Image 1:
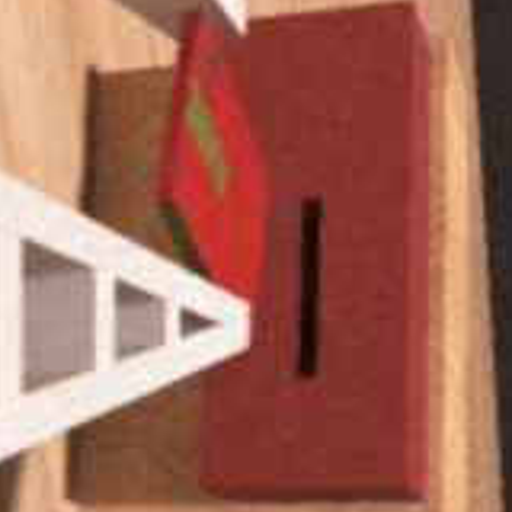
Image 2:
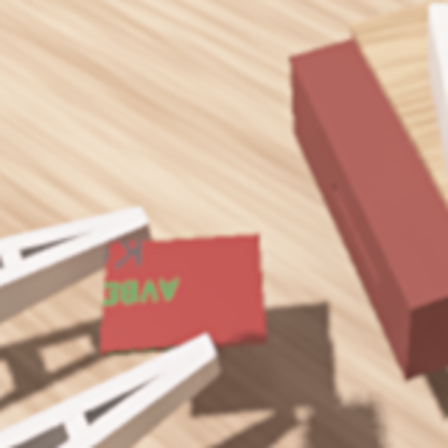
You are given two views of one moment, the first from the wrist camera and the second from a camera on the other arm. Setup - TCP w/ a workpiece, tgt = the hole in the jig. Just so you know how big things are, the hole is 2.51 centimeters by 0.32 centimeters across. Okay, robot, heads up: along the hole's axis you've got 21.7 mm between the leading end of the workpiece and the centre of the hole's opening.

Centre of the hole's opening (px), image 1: (307, 287)
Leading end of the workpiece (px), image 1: (251, 271)
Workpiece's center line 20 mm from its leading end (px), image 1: (209, 170)
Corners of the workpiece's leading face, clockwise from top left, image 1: (252, 188), (269, 187), (250, 360), (232, 360)
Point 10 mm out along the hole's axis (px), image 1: (288, 265)
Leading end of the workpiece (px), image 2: (263, 286)
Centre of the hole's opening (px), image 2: (354, 232)
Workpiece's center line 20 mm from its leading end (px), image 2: (164, 293)
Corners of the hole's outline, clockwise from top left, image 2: (332, 181), (378, 278), (378, 286), (333, 190)
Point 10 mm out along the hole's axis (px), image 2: (309, 247)
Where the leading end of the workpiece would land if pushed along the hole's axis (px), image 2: (362, 252)
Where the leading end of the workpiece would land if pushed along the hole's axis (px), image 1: (296, 318)
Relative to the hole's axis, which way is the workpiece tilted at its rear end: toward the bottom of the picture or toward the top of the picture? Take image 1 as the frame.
Up
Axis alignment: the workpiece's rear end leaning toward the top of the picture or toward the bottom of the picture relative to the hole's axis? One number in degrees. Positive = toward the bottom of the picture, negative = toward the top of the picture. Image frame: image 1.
-15
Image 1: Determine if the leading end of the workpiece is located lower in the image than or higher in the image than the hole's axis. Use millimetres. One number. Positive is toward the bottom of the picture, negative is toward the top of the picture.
4.3
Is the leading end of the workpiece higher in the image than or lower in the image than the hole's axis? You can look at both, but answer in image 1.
Lower
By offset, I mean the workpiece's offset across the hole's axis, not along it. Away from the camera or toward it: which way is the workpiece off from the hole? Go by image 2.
toward
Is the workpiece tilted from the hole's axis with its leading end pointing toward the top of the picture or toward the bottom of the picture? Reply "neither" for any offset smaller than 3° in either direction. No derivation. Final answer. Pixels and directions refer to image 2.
Down
